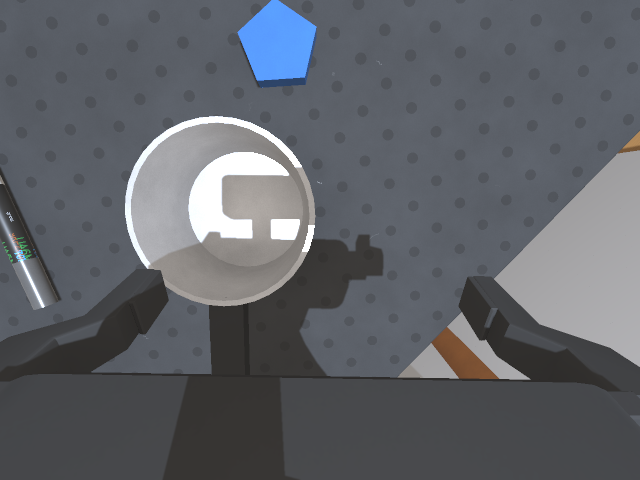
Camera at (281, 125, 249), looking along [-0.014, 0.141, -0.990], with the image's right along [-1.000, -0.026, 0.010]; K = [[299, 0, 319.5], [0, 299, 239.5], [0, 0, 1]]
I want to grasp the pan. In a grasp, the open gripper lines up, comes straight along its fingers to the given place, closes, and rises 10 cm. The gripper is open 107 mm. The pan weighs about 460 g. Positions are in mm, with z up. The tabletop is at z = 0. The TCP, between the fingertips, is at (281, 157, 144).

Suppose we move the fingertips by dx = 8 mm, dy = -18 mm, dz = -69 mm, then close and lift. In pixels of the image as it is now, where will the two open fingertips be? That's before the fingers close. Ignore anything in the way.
(211, 219) and (395, 224)

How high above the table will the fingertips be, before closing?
75 mm

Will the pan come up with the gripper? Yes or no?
No

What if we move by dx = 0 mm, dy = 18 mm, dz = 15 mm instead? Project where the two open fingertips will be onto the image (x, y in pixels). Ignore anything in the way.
(143, 353) and (478, 359)

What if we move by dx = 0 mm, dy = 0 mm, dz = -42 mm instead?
(207, 260) and (422, 265)

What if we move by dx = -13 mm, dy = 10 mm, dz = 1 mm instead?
(201, 313) and (494, 319)

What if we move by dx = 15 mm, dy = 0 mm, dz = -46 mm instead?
(181, 258) and (389, 262)
